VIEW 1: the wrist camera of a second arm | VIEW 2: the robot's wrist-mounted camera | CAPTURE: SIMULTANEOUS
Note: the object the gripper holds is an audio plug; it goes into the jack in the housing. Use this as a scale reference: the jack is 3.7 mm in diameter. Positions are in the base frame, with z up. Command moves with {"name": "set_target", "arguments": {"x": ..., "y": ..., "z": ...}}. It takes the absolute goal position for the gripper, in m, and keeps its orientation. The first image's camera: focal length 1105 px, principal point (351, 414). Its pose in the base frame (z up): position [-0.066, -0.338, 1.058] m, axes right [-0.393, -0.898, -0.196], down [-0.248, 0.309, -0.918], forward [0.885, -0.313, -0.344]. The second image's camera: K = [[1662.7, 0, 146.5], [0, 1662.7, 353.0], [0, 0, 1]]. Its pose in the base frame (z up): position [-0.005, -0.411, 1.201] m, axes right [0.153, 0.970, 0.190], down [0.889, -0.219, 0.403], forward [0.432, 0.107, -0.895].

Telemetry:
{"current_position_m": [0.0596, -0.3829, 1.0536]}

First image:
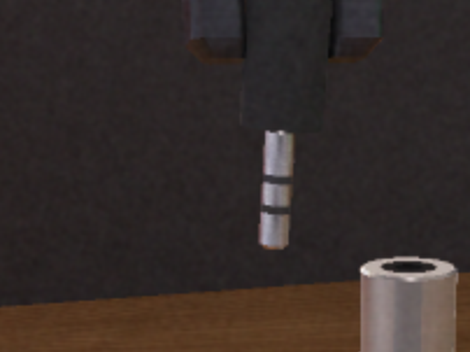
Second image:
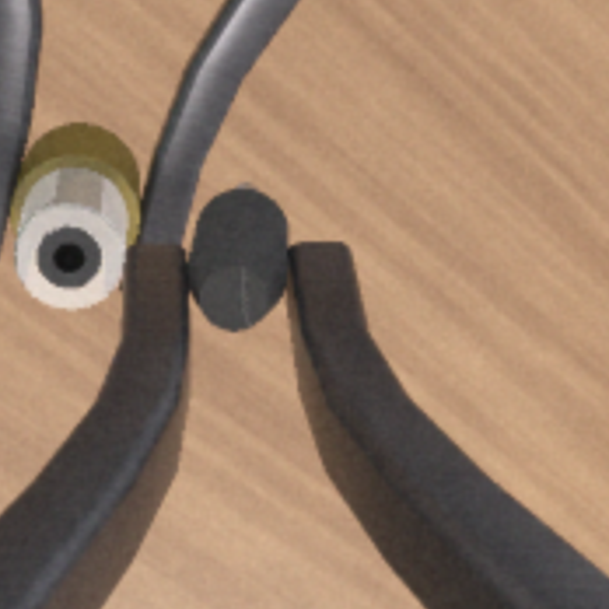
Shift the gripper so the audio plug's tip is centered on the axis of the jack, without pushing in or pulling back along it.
{"name": "set_target", "arguments": {"x": 0.0653, "y": -0.4035, "z": 1.0501}}
